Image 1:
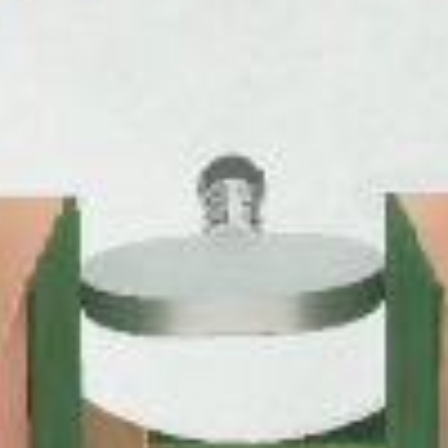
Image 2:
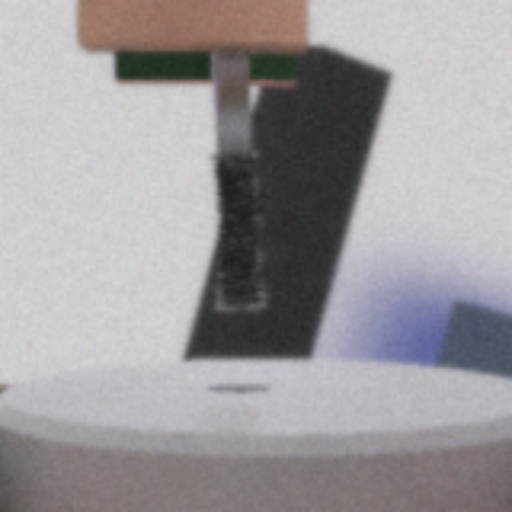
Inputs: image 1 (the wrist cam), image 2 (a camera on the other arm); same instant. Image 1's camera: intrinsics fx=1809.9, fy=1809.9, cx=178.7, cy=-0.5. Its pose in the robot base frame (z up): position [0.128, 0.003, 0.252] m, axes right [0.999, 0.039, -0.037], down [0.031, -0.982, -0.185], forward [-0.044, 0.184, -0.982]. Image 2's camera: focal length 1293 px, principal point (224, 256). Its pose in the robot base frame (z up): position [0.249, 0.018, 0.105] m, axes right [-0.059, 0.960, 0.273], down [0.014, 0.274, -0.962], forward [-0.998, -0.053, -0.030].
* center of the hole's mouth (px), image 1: (231, 189)
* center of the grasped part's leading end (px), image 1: (232, 205)
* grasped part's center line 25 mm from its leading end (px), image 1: (232, 295)
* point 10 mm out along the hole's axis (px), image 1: (231, 212)
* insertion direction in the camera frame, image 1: [0.03, -0.09, 1.00]
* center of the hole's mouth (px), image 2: (241, 388)
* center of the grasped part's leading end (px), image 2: (241, 307)
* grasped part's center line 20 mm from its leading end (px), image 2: (230, 97)
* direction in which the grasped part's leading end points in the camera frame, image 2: [0.05, 1.00, 0.03]
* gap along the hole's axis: 7.7 mm
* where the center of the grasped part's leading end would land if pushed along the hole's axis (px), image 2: (241, 388)
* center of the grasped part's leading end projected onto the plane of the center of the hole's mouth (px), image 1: (231, 188)

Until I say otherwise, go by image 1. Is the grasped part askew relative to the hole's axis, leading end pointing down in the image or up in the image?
up

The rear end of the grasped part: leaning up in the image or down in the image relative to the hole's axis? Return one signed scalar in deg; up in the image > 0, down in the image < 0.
-3
